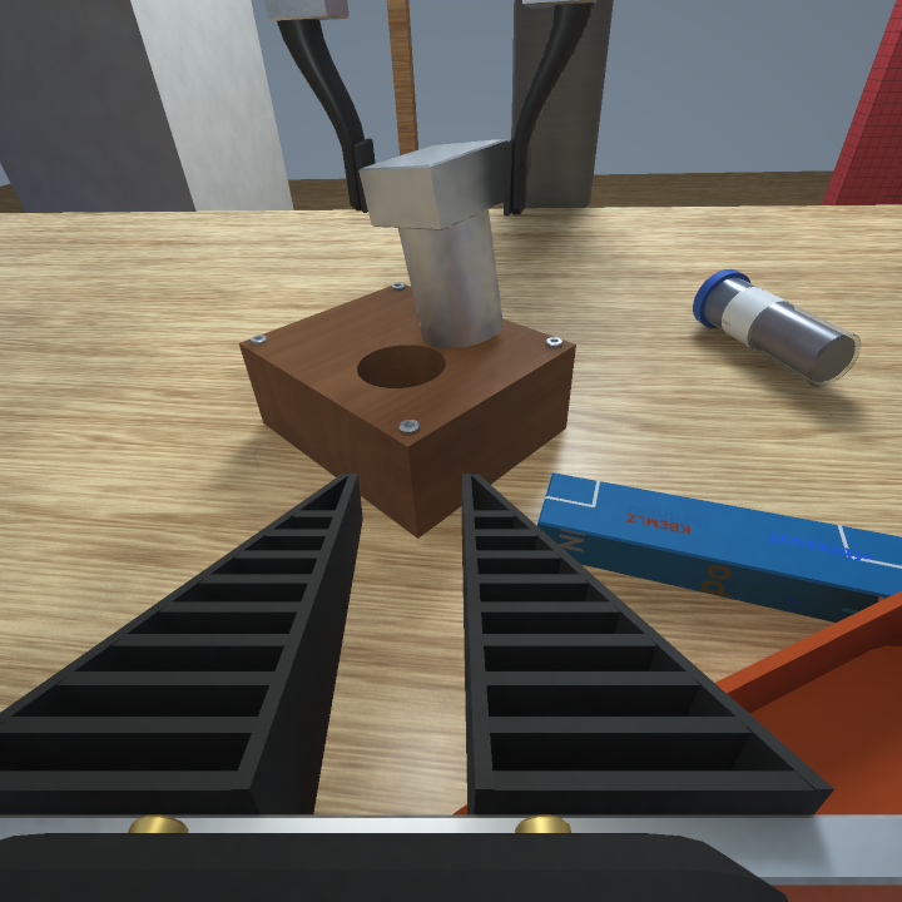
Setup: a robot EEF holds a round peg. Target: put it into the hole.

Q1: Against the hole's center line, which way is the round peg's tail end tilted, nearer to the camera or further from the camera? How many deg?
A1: 2.6° further
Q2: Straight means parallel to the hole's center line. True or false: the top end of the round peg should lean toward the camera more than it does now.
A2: True
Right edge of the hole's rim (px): (445, 362)
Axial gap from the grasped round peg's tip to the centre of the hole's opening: 2 mm
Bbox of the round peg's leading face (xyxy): [422, 313, 503, 348]
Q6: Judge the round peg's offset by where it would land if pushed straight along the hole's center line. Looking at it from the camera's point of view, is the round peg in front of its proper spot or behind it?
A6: behind
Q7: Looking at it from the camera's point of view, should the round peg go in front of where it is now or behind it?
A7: front
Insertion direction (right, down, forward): [0.04, 0.79, 0.61]
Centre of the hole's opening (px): (401, 365)
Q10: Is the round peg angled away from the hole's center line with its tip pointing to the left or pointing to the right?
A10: Right
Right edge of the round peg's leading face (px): (502, 322)
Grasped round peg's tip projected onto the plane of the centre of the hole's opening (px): (462, 335)
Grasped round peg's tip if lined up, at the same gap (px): (400, 359)
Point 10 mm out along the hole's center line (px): (398, 337)
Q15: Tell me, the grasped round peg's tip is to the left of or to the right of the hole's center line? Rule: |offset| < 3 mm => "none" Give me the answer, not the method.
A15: Right
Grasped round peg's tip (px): (462, 329)
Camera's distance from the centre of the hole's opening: 18.1 cm
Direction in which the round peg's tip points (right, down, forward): [0.18, 0.80, 0.58]
